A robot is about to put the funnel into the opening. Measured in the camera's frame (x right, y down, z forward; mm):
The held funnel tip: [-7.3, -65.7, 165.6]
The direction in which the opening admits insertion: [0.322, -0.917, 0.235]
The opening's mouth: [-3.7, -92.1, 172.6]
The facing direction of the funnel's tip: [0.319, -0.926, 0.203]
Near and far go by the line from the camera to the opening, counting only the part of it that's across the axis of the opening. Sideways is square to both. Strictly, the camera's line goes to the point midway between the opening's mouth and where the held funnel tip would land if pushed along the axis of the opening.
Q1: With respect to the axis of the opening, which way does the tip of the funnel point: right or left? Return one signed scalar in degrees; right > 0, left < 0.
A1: -1
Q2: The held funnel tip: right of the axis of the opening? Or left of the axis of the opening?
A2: Right
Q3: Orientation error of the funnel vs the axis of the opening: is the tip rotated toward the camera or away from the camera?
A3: Toward
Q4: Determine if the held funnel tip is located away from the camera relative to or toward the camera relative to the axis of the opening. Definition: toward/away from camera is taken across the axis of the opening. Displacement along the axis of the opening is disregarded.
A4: Toward
